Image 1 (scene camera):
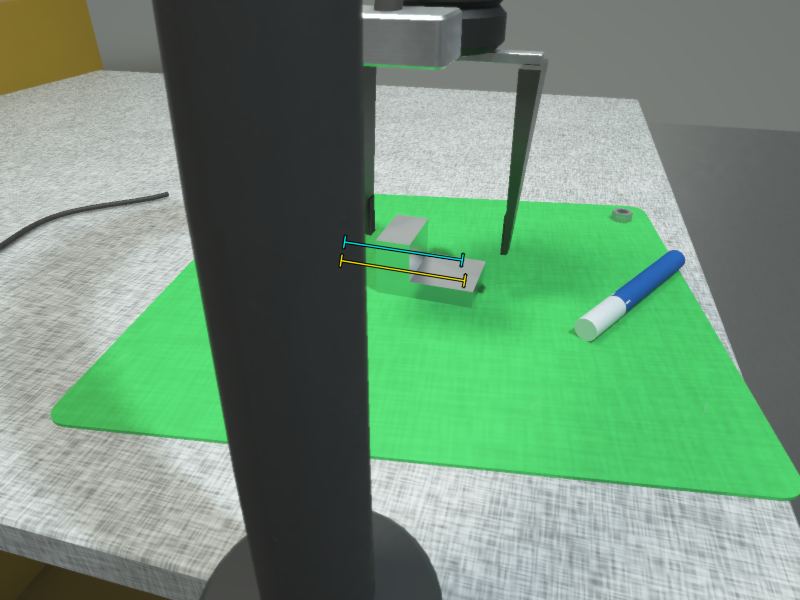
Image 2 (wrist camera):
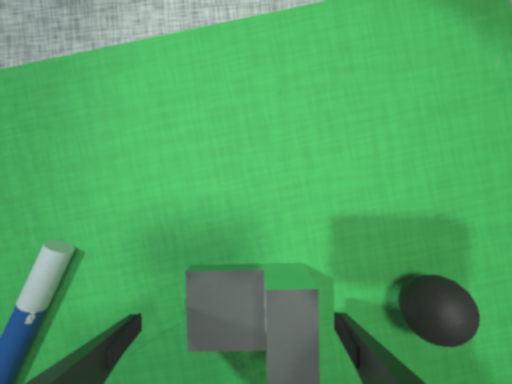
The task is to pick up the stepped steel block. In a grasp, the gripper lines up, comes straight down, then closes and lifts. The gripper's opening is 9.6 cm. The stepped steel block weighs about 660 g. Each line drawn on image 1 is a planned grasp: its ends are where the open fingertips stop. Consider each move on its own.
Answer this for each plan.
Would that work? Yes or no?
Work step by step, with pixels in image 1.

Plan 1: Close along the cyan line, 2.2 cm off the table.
Open fingertips: [344, 242] and [462, 260]
Way in: clear.
The fingers overlap it by 2.2 cm from their tips.
Width at the pads: 2.5 cm
Once gripped, the pads press on it head-on.
Weight: about 660 g
Center of mass: [419, 263], 1.5 cm horizontally from the middle of where it's gripped
The pads can hold that.
Answer: Yes

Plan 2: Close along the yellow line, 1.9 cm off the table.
Open fingertips: [341, 260] and [464, 280]
Way in: clear.
The fingers overlap it by 2.5 cm from their tips.
Width at the pads: 2.5 cm
Once gripped, the pads press on it head-on.
Weight: about 660 g
Center of mass: [419, 263], 2.3 cm horizontally from the middle of where it's gripped
The pads can hold that.
Answer: Yes
